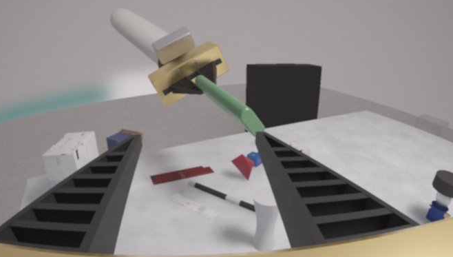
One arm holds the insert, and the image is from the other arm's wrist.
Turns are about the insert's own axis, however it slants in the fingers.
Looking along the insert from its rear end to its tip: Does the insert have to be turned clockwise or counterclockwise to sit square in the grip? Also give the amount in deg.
counterclockwise, 13.5 deg

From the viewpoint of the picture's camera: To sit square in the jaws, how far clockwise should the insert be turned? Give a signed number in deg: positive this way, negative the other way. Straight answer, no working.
13.5

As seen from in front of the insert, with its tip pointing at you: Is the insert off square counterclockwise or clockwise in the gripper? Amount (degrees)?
counterclockwise, 13.5 deg

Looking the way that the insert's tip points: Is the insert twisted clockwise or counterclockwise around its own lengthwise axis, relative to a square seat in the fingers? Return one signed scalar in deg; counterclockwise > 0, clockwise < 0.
-13.5
